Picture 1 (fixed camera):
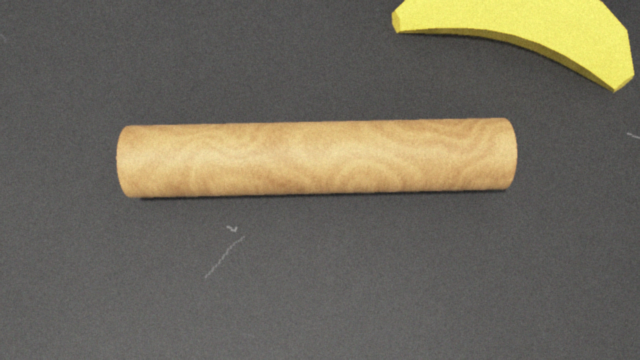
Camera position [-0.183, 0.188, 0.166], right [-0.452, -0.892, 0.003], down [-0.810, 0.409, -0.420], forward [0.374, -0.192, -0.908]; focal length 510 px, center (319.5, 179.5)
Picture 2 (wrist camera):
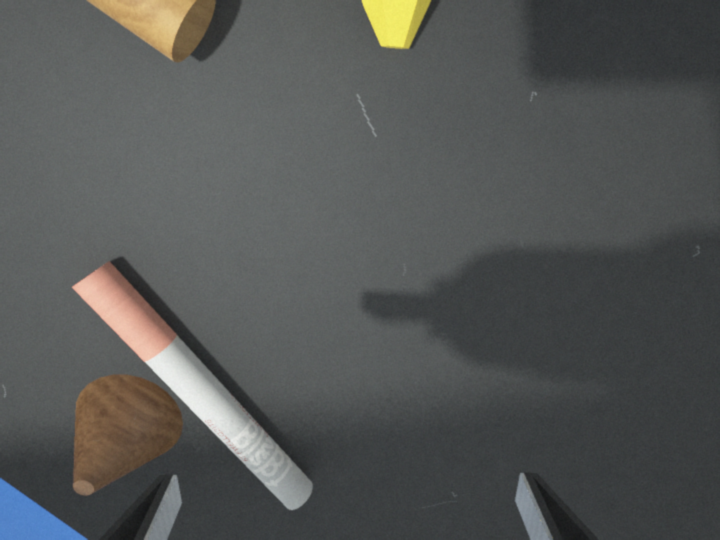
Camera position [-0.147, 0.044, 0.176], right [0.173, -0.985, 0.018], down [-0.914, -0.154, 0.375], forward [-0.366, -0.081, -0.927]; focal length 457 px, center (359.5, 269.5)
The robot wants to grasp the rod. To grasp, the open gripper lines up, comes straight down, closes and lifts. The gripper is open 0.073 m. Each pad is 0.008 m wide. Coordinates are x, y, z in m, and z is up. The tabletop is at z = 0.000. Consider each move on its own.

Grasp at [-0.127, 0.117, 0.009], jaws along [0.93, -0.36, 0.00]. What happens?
It's held firmly, and lifts cleanly.

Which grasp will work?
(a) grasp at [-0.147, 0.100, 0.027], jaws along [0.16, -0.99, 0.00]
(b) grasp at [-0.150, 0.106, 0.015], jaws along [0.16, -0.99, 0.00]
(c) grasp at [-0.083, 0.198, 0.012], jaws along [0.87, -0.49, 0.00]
(c)

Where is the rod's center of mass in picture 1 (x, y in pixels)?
[317, 157]

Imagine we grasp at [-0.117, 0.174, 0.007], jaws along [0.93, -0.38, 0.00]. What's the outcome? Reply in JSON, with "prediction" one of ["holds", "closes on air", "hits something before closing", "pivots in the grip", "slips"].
{"prediction": "holds"}

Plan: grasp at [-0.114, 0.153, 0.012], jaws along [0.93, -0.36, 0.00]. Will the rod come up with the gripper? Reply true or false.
true

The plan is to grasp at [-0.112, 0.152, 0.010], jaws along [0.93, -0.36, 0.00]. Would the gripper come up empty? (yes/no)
no

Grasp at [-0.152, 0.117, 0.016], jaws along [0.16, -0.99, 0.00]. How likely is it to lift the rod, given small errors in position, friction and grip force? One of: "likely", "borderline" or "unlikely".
unlikely

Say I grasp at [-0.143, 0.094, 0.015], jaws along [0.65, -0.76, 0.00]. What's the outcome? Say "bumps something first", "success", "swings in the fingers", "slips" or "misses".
slips

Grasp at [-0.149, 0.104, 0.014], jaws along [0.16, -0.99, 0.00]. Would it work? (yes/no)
no
